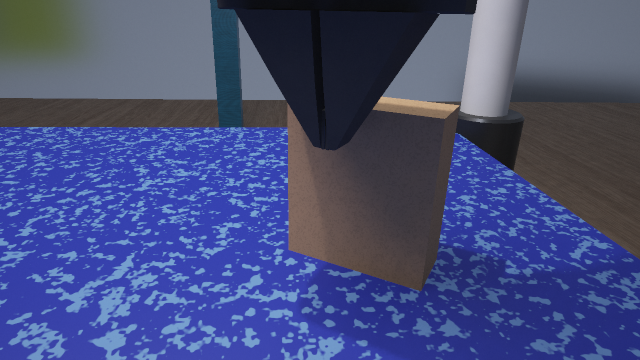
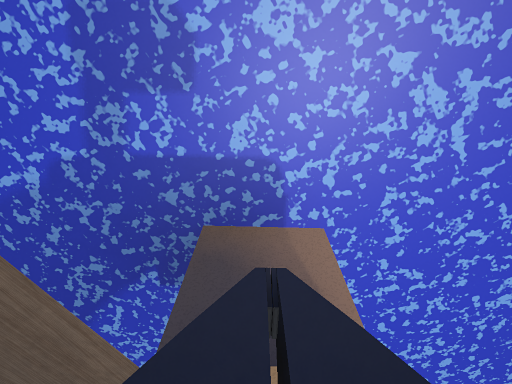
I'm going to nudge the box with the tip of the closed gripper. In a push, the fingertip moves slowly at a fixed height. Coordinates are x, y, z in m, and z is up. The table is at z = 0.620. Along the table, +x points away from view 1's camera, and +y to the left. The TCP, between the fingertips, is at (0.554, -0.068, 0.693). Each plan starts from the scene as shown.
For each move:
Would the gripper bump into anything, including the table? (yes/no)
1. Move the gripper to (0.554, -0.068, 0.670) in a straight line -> no
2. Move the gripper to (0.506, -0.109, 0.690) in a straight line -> no
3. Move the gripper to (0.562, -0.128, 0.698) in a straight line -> yes
